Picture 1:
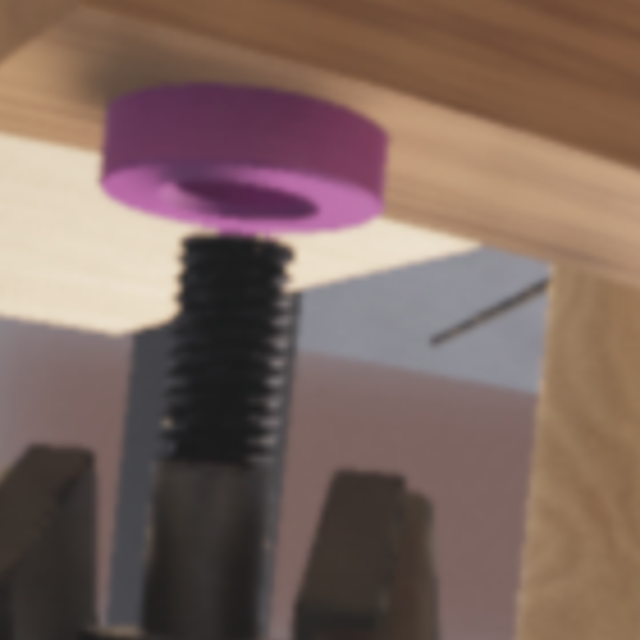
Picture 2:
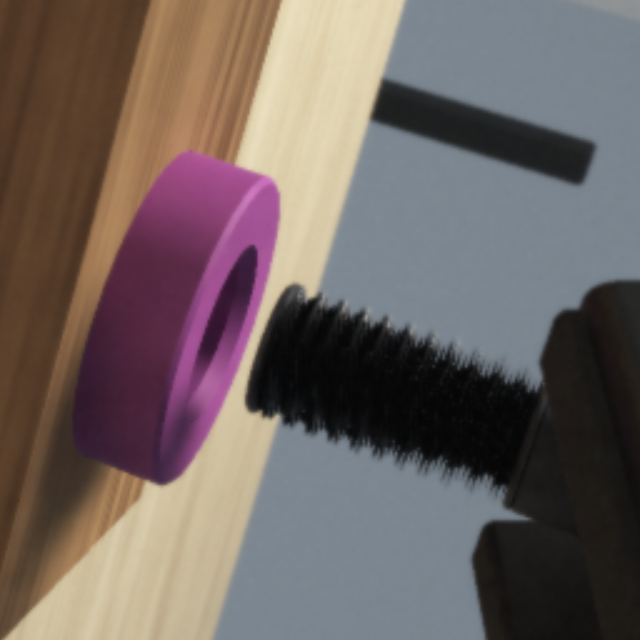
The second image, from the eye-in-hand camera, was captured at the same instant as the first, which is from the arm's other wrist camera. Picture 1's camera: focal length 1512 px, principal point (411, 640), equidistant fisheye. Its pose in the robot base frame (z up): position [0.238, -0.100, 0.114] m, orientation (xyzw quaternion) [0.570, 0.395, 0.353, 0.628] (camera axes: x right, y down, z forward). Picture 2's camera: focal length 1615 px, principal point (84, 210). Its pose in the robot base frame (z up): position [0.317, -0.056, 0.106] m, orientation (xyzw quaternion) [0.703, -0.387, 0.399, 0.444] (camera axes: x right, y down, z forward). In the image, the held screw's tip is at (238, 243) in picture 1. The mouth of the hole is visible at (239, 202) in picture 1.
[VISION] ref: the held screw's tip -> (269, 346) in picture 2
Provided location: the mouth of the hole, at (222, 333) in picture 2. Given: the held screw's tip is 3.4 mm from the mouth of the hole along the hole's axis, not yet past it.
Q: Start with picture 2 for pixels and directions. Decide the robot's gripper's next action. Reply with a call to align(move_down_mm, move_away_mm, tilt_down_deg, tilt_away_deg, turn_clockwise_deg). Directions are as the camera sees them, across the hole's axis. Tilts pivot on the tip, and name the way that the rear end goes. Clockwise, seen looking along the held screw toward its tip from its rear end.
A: align(0.3, 0.2, 0, 0, 0)
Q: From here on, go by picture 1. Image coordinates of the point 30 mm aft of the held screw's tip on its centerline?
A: (200, 617)
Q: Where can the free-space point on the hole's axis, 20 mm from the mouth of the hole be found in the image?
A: (212, 447)
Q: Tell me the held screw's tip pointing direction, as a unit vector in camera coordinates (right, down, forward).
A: [0.09, -0.99, -0.04]
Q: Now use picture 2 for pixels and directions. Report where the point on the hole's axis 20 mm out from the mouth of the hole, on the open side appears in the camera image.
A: (500, 434)
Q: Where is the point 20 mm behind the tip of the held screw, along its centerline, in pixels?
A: (552, 448)
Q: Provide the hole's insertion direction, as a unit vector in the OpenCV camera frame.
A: [-0.90, -0.32, 0.29]
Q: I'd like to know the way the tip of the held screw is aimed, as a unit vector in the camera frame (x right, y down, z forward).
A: [-0.90, -0.31, 0.29]
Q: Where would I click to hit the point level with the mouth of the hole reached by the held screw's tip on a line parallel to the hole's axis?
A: (223, 329)
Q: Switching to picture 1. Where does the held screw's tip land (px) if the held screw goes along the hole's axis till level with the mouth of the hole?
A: (242, 202)
